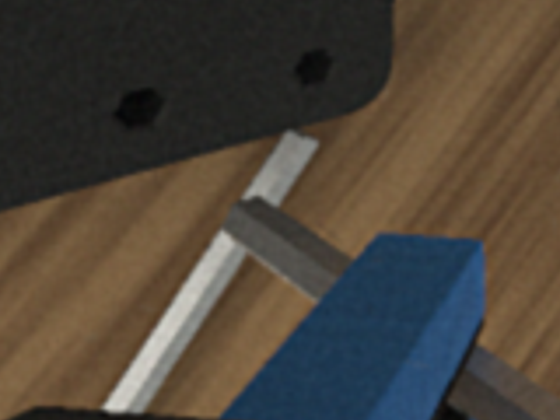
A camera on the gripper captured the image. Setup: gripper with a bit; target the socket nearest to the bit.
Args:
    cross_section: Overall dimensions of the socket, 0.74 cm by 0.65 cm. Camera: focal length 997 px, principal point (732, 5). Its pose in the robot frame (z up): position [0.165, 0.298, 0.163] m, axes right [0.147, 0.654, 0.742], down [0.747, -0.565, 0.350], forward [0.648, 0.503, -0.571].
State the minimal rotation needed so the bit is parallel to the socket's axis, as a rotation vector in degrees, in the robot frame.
[5, 5, 0]

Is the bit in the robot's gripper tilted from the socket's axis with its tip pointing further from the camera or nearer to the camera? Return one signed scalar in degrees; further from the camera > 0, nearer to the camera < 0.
5

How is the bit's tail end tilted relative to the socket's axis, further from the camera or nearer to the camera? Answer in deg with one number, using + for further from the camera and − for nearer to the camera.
-5

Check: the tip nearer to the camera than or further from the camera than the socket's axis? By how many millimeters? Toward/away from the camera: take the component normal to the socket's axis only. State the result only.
nearer, 1 mm

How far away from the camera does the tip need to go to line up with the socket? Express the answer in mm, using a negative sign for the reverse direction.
1

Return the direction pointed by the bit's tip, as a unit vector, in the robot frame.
[0.09, -0.09, -0.99]

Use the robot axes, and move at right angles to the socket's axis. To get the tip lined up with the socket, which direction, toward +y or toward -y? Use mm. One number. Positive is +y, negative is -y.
0
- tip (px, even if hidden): (245, 218)
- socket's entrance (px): (141, 110)
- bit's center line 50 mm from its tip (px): (480, 385)
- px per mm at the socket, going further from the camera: 5.6
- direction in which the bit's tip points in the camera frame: [-0.78, -0.23, 0.58]
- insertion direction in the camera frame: [-0.74, -0.35, 0.57]

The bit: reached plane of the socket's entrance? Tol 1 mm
no
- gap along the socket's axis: 37 mm
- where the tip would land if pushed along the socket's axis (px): (137, 107)
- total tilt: 7 degrees
